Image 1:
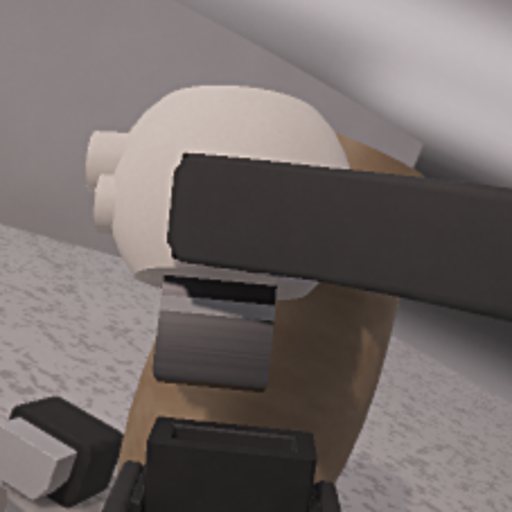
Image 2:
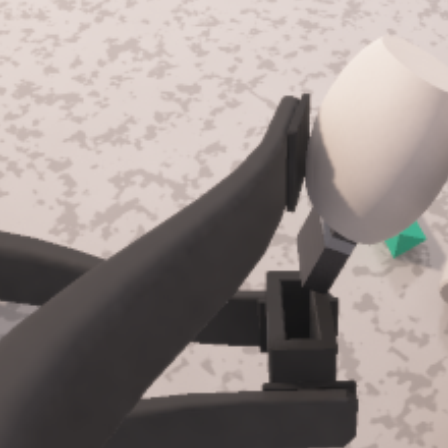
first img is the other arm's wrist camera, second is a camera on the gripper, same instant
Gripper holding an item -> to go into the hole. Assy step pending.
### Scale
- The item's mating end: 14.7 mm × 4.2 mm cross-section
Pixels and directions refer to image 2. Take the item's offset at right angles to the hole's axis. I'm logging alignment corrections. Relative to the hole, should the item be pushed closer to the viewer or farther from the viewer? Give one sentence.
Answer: It should be pushed closer to the viewer.
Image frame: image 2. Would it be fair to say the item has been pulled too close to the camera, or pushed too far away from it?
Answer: pushed
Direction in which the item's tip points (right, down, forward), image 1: [-0.09, 0.98, -0.19]
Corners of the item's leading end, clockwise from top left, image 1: (154, 377), (264, 388), (263, 392), (157, 382)
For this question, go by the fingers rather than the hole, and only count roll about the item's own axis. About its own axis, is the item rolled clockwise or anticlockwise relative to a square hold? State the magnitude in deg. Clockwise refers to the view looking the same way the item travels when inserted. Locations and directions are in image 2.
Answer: Anticlockwise, 13 degrees
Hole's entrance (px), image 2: (299, 307)
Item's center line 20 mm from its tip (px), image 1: (225, 237)
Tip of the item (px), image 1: (209, 385)
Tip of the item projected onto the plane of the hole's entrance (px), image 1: (205, 429)
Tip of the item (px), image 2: (309, 266)
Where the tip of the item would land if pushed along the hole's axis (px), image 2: (309, 293)
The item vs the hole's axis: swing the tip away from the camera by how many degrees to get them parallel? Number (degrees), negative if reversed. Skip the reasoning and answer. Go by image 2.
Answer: 3
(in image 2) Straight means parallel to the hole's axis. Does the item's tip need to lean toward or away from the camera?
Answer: It needs to lean away from the camera.
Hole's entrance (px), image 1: (233, 437)
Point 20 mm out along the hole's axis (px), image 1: (249, 282)
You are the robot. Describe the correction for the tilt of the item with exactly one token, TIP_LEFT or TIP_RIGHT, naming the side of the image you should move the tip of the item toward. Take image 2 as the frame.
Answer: TIP_RIGHT
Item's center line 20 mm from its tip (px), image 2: (364, 169)
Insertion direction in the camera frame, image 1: [-0.11, 0.97, 0.22]
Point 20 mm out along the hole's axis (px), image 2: (300, 206)
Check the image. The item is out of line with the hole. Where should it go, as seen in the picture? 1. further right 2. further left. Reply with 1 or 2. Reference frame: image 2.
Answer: 2
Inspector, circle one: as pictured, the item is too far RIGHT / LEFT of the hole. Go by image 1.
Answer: Left
